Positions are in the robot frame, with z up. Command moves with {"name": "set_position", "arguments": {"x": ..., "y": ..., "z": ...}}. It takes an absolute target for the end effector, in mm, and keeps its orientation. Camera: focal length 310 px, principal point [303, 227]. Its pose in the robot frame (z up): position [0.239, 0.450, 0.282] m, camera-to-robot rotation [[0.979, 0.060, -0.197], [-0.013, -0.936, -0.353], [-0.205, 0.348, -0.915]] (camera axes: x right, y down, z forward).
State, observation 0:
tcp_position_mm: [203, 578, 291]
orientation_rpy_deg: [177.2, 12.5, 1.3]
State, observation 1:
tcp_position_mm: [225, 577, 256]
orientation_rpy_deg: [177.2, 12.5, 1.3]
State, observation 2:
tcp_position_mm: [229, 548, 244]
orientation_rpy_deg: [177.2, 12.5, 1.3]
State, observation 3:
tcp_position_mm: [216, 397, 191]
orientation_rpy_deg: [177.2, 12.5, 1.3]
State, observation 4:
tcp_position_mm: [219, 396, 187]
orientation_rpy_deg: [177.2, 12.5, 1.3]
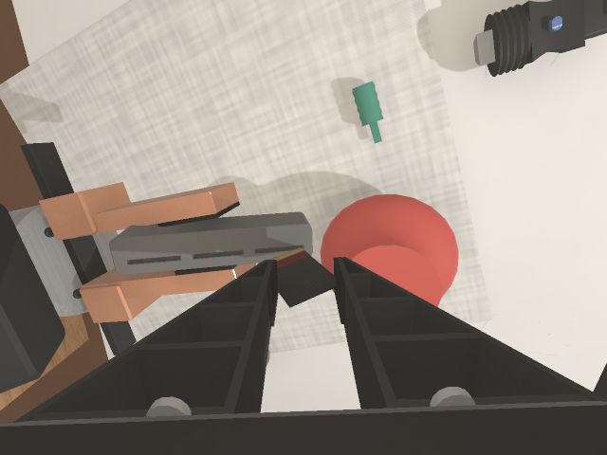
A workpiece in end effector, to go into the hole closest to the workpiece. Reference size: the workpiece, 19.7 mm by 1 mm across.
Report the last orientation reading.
[177.2, 12.5, 1.3]

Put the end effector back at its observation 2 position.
{"name": "set_position", "arguments": {"x": 229, "y": 548, "z": 244}}

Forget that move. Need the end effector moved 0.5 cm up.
{"name": "set_position", "arguments": {"x": 219, "y": 396, "z": 192}}

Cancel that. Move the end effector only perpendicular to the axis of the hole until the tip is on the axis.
{"name": "set_position", "arguments": {"x": 219, "y": 398, "z": 187}}
